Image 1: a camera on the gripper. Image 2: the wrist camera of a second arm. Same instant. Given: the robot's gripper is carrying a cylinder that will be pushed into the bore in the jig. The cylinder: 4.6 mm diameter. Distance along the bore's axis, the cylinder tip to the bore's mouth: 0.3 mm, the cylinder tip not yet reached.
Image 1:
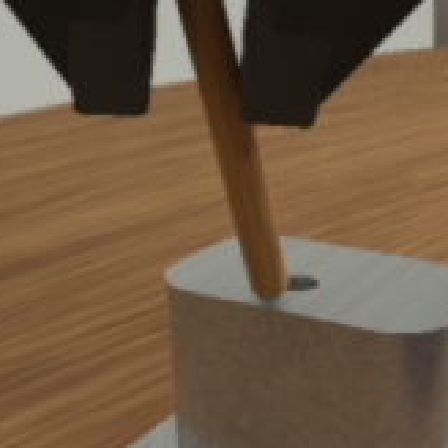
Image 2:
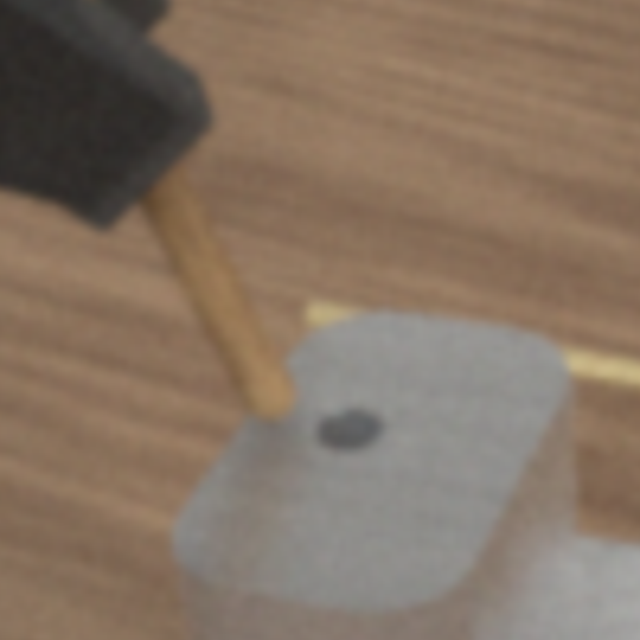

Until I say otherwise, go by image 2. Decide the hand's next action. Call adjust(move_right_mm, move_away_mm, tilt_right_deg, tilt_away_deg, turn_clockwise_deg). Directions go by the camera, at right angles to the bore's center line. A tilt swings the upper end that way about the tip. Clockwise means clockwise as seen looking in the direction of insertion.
adjust(5.4, -2.5, 19, -8, 0)

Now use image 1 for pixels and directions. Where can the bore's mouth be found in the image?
(295, 282)

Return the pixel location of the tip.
(271, 295)

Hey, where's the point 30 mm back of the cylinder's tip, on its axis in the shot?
(216, 66)

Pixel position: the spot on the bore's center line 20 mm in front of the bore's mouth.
(292, 122)

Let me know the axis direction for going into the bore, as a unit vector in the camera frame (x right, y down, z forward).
[0.05, 0.89, 0.45]

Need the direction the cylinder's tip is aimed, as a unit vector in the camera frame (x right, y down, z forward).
[0.23, 0.70, 0.68]

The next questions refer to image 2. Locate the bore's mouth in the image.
(348, 428)

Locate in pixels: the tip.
(280, 415)

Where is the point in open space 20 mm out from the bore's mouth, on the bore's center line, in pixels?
(327, 220)

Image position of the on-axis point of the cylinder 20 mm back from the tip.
(174, 212)

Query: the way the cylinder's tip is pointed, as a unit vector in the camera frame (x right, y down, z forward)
[0.36, 0.79, 0.50]

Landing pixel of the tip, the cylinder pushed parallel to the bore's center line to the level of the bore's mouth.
(281, 418)

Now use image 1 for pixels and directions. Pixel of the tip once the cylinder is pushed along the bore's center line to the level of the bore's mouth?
(271, 298)

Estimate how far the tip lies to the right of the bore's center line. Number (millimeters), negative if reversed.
-2.9

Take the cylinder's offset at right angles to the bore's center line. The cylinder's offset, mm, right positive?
-2.9 mm
